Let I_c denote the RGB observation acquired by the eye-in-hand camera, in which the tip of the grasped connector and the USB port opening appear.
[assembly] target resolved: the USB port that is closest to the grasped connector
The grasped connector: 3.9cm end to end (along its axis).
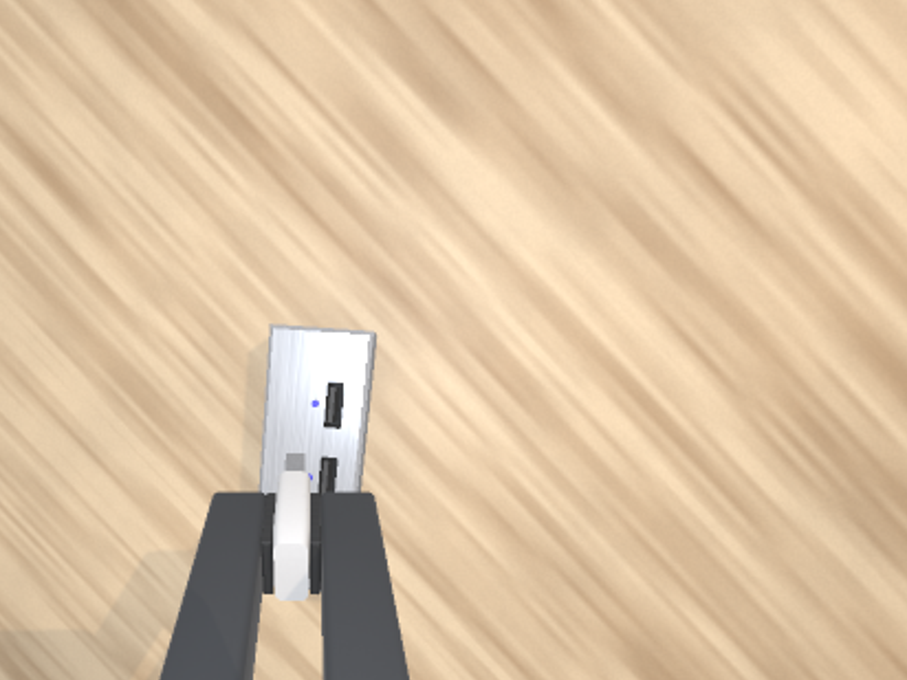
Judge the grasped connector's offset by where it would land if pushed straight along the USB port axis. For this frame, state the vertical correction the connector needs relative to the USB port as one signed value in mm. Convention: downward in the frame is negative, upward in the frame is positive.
-3.7 mm

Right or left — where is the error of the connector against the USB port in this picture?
Left

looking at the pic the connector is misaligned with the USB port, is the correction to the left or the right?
to the right

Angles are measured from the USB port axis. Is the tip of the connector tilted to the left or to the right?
The tip is tilted to the left.

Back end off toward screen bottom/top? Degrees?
Toward screen bottom, 20°

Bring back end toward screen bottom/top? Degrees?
Toward screen top, 20°
